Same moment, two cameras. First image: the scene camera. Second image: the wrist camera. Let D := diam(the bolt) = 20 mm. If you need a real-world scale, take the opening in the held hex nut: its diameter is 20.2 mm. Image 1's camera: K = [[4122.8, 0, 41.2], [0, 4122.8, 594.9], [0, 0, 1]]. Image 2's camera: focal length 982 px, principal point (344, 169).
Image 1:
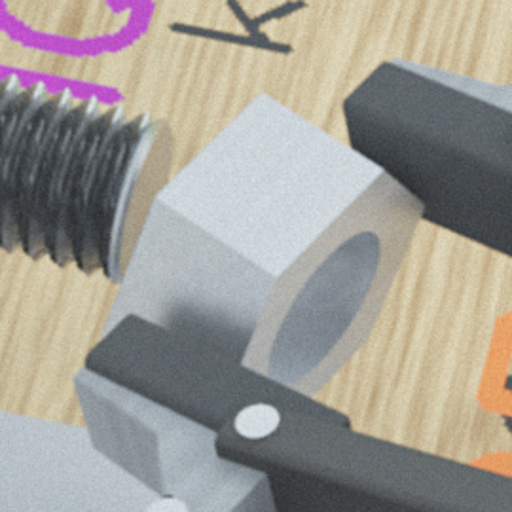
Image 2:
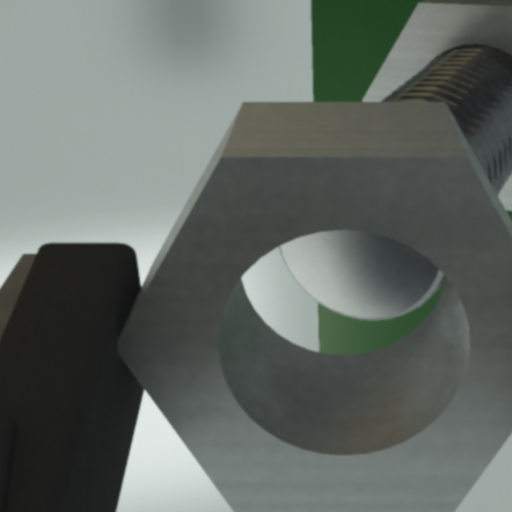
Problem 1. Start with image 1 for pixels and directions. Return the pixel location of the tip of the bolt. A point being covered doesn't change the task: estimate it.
(146, 202)

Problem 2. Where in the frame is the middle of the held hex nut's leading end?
(205, 231)

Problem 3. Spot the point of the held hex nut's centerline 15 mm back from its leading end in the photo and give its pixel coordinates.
(310, 300)

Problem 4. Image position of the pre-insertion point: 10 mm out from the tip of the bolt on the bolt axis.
(231, 226)

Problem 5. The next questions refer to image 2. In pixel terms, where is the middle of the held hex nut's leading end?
(344, 262)

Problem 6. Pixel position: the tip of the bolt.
(357, 238)

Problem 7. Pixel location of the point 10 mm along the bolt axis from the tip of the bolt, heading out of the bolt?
(323, 276)

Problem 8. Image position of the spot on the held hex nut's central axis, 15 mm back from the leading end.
(344, 335)

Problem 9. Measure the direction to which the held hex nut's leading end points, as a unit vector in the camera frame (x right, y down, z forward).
[0.00, -0.31, 0.95]

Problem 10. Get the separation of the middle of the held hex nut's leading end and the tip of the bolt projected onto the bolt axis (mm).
7 mm

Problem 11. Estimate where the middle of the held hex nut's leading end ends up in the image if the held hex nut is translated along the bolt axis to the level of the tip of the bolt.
(368, 235)

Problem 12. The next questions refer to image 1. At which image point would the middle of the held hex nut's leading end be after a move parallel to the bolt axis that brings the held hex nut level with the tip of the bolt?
(143, 213)

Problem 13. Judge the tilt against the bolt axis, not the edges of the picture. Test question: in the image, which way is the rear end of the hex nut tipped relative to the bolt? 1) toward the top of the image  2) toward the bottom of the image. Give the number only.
2

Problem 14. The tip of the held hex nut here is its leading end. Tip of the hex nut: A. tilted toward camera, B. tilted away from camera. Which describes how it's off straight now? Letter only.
B

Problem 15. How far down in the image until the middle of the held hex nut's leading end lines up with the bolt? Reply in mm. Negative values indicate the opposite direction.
-1

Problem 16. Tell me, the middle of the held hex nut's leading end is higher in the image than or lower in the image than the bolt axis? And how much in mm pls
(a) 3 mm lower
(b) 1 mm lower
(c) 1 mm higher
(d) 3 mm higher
b

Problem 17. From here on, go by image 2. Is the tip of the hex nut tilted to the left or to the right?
The tip is tilted to the left.

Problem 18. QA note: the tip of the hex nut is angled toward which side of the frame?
Left
